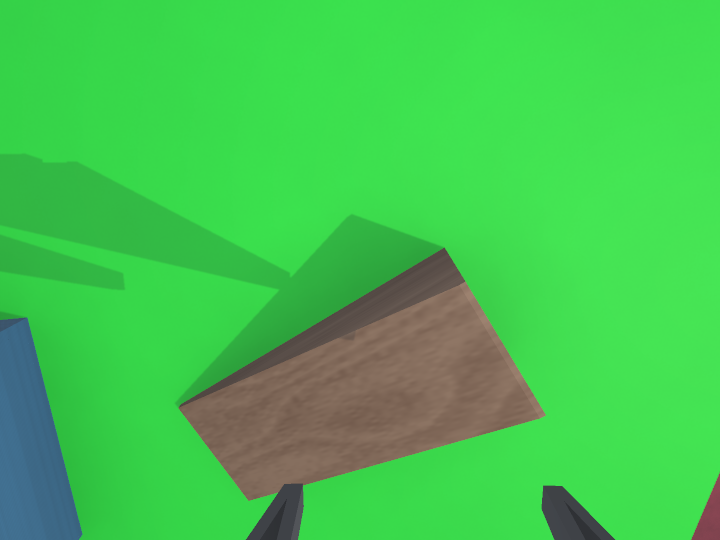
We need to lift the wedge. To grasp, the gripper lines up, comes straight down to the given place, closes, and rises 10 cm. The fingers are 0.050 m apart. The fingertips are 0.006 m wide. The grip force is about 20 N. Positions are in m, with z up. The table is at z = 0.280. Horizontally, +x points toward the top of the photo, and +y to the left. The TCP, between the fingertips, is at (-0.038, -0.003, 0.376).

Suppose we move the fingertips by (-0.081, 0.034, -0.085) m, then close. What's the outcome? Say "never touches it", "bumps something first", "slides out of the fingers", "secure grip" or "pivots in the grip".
never touches it

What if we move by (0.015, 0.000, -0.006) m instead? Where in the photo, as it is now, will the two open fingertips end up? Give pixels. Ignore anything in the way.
(305, 417) and (538, 418)

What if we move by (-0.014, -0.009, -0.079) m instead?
(357, 389) and (500, 389)

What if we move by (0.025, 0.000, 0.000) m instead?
(300, 384) and (552, 385)

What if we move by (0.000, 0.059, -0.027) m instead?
(90, 426) and (281, 427)

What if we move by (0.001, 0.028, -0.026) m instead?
(205, 426) and (400, 427)

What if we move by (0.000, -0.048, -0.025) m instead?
(504, 436) and (706, 437)

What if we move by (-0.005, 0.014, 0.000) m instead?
(240, 516) and (475, 518)

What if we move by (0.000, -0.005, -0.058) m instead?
(340, 378) and (502, 378)
